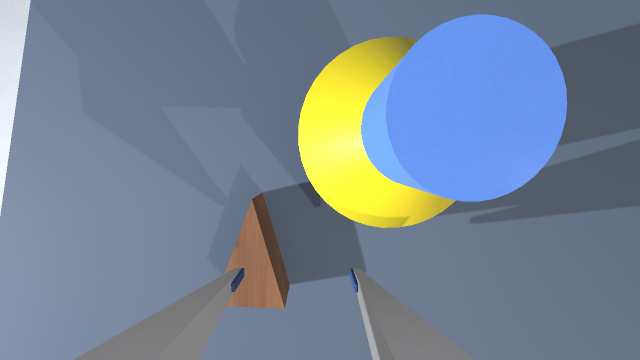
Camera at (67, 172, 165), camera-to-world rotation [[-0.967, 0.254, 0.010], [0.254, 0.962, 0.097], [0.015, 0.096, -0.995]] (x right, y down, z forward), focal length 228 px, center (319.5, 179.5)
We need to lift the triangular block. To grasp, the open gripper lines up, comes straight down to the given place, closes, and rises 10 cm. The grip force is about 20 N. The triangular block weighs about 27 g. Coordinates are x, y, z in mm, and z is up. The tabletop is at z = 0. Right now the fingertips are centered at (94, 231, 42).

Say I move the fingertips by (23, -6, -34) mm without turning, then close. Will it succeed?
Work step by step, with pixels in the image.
Open fingertips: (225, 247) and (309, 248)
Their height above the table: 8 mm
Way in: clear.
The fingers overlap it by 20 mm from their tips.
Width at the pads: 25 mm
Once gripped, the pads press on it about 20° from head-on.
Weight: about 27 g
Center of mass: (255, 262), 8 mm horizontally from the middle of where it's gripped
The pads can hold that.
Answer: Yes

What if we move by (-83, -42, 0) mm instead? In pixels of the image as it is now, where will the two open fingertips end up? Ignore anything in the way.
(371, 161) and (479, 162)

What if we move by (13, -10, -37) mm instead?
(240, 238) and (322, 238)
